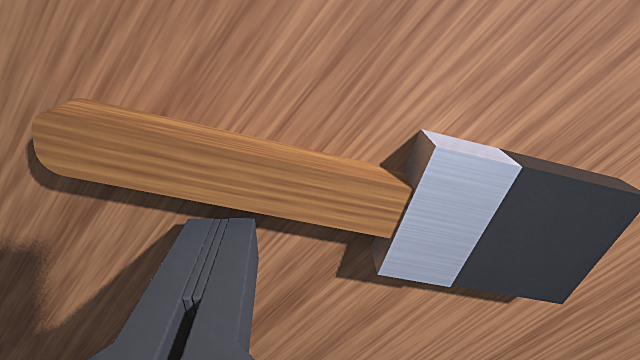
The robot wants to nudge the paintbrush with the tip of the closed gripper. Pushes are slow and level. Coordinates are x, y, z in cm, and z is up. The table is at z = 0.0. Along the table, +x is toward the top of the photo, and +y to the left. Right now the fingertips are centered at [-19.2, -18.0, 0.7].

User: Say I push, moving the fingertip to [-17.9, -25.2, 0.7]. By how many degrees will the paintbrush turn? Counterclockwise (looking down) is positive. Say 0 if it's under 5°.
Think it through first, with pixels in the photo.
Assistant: The push goes from [224, 239] to [451, 202].
In the photo, it goes mostly right.
The center of mass is at [405, 206].
The push's line passes through the center of mass.
Pushing right, through the center of mass, slides it with almost no turn.
Answer: 0

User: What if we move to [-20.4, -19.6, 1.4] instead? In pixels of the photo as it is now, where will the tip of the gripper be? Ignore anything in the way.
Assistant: [274, 281]
